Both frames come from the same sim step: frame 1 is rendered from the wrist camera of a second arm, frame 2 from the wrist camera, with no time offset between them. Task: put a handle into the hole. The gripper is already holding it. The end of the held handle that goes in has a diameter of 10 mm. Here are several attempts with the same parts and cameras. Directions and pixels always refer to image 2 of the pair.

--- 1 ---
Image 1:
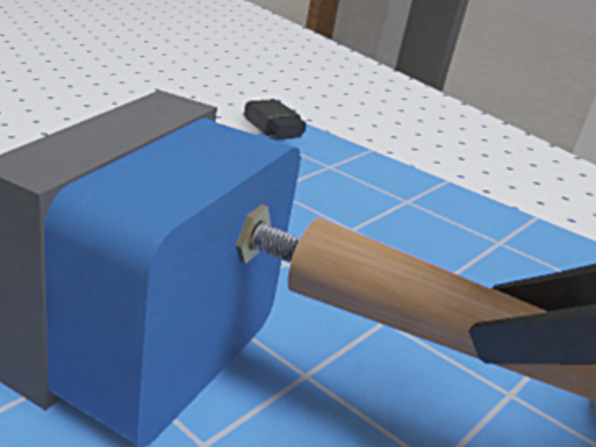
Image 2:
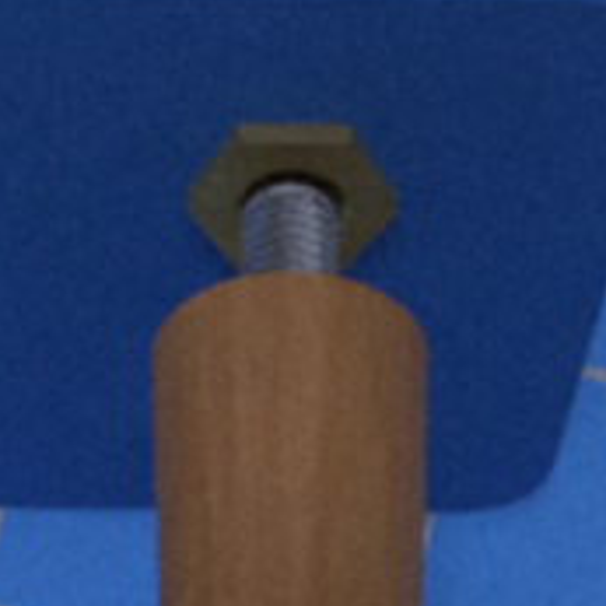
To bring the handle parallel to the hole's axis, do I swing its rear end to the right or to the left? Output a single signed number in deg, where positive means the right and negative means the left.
0
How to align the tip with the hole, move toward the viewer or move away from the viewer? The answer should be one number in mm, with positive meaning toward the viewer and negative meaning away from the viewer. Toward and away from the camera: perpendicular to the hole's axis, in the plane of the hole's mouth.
-0.1

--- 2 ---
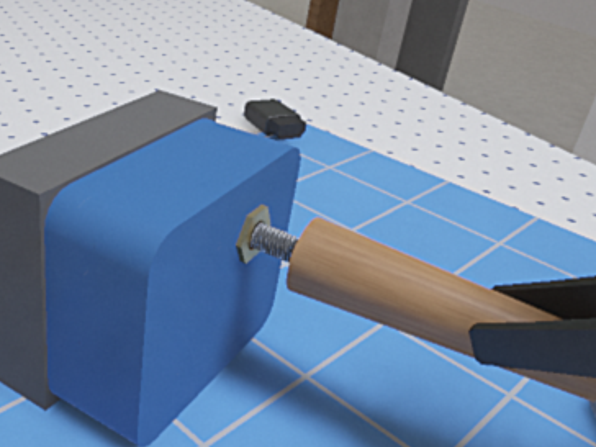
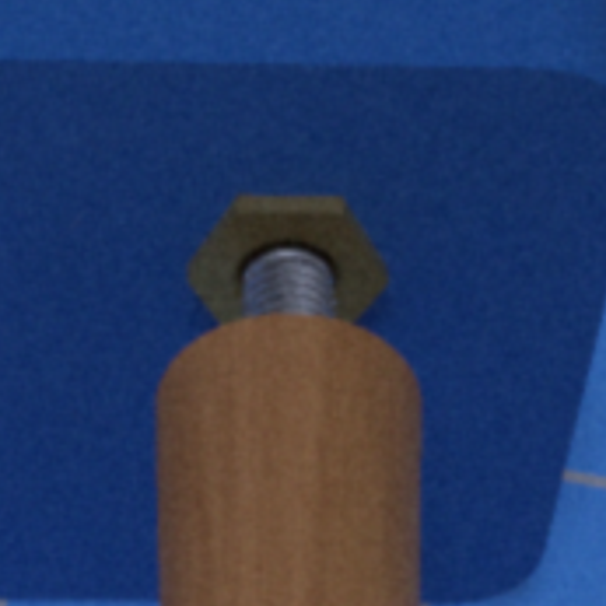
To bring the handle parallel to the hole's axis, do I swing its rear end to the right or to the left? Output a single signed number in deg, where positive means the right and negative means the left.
0
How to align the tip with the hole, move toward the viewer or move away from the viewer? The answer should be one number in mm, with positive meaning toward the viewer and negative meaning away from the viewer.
0.0

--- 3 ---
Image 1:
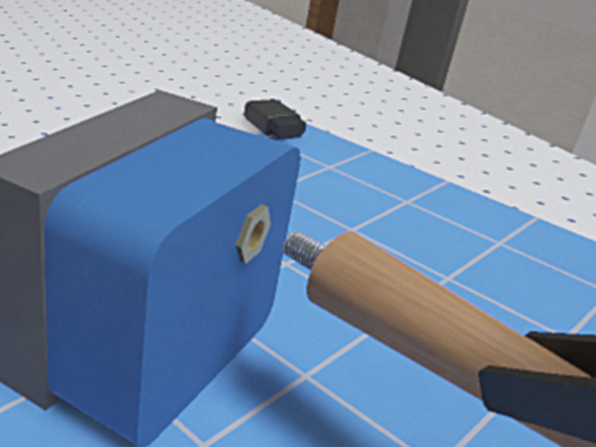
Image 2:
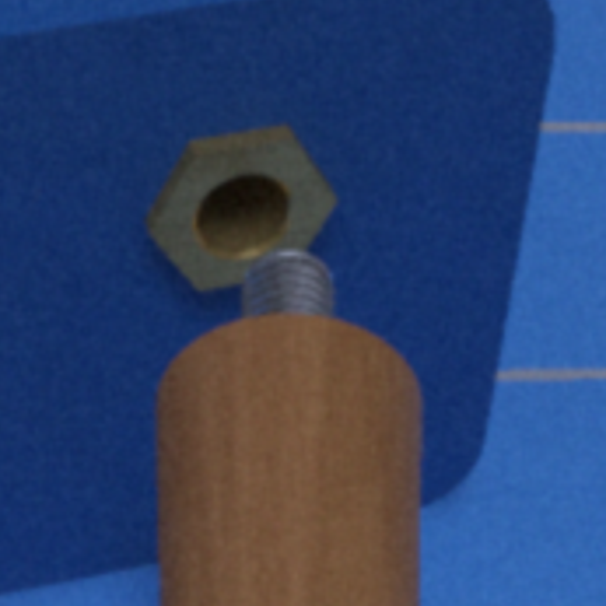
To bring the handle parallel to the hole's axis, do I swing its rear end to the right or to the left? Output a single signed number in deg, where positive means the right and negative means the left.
15
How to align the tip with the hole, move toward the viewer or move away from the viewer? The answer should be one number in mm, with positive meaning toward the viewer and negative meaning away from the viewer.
-1.0

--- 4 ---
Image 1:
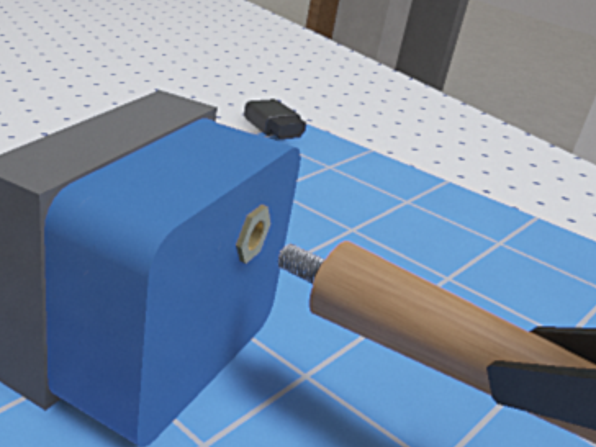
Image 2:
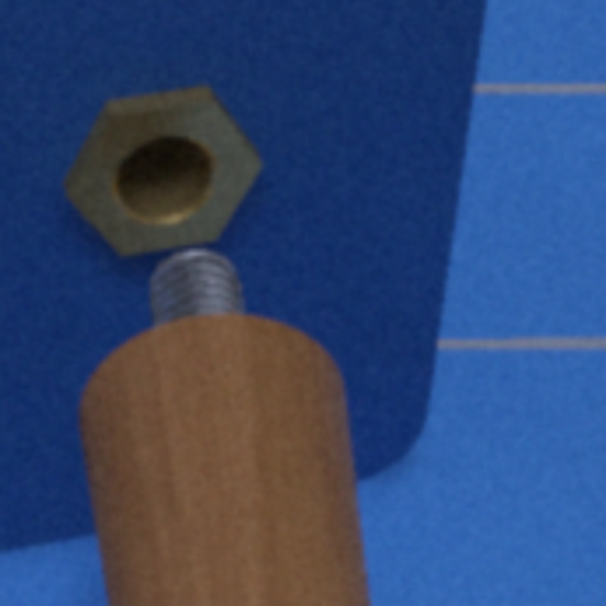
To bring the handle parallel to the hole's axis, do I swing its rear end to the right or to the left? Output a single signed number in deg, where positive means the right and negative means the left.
7
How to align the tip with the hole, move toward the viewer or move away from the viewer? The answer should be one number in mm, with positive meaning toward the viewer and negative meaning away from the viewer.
3.6

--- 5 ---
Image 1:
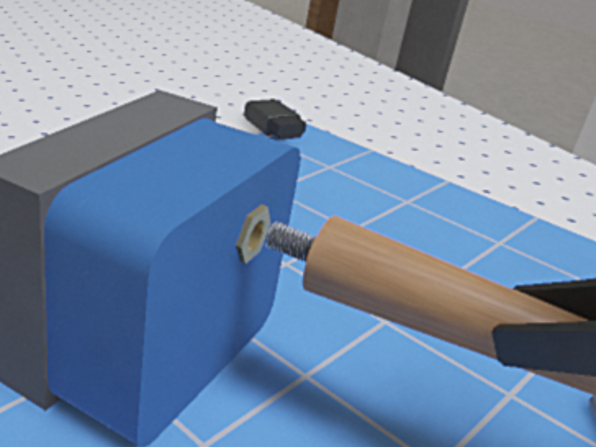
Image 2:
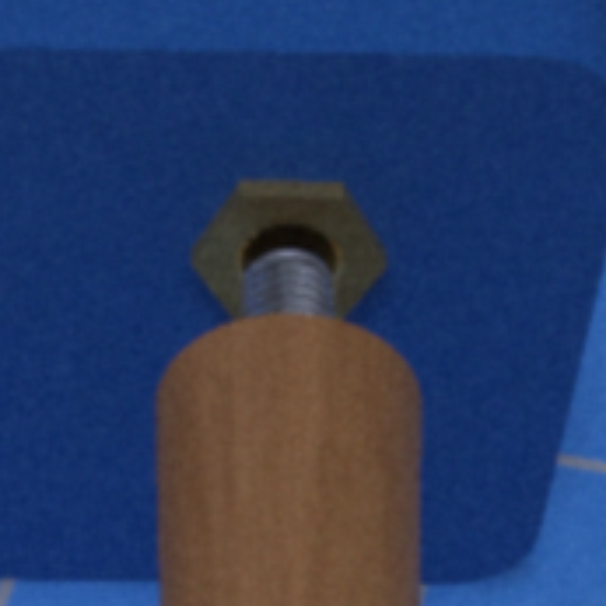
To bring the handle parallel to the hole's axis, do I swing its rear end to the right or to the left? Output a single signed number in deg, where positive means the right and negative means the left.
0
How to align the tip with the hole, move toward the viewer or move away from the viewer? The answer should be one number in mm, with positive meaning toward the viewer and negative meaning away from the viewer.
-2.8

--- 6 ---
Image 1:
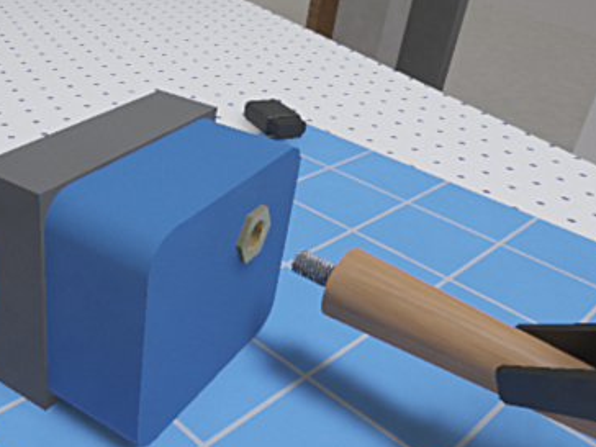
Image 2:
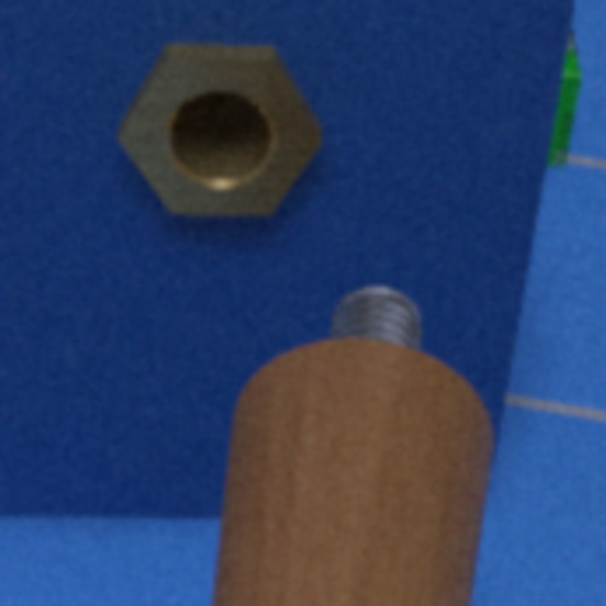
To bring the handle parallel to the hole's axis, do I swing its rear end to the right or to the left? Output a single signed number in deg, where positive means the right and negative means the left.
7
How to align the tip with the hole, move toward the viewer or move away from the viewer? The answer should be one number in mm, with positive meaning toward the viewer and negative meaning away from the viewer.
15.4
